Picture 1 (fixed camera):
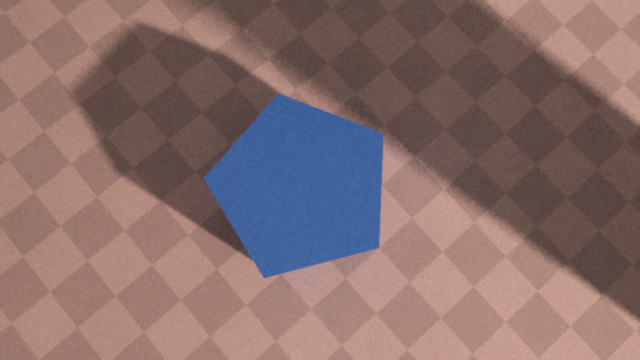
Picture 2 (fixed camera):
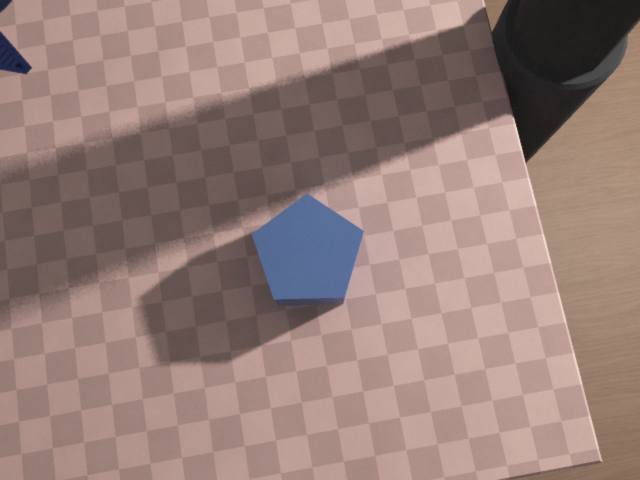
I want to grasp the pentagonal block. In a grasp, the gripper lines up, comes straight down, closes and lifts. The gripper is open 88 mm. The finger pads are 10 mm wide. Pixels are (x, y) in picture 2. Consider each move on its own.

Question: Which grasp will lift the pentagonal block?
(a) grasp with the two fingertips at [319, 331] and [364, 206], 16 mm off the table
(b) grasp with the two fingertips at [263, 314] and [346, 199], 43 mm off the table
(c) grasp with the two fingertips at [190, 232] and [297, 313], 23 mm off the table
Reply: (a)
